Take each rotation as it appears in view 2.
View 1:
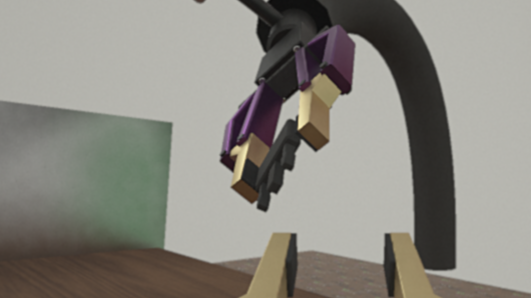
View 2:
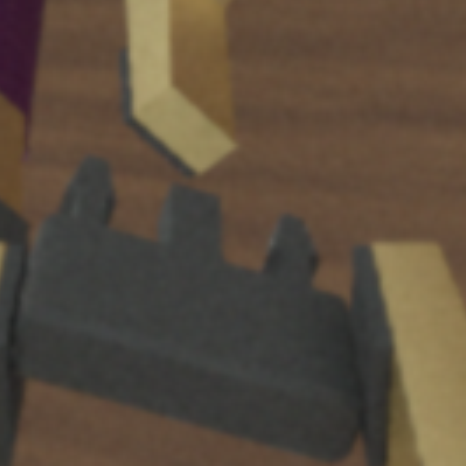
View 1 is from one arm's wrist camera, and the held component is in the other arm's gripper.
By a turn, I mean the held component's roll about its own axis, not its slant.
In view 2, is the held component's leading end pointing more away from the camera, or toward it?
away

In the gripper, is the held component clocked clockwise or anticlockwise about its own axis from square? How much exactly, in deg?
18° clockwise
